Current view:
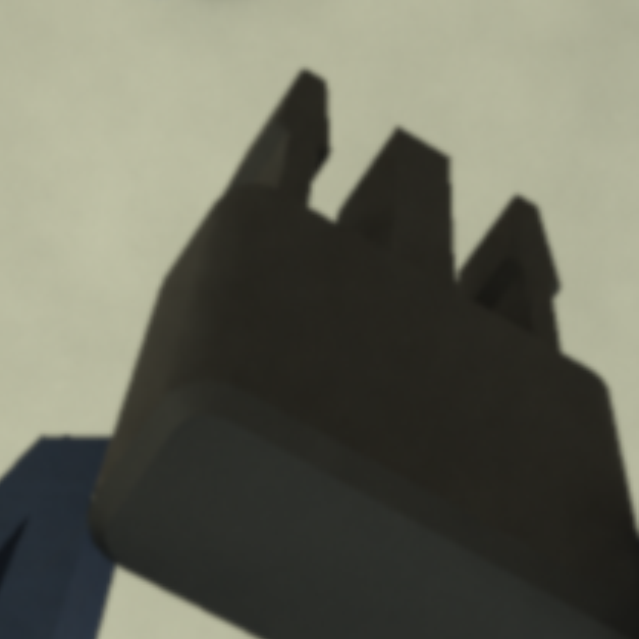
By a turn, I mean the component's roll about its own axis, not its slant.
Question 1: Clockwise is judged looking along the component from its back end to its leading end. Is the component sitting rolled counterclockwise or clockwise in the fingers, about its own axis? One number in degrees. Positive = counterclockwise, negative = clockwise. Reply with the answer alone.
-31
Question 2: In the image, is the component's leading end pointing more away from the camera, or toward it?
away
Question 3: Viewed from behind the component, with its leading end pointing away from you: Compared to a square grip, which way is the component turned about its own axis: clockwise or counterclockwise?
clockwise
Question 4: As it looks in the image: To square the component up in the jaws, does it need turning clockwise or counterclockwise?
counterclockwise
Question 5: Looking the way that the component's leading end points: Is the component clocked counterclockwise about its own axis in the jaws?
no
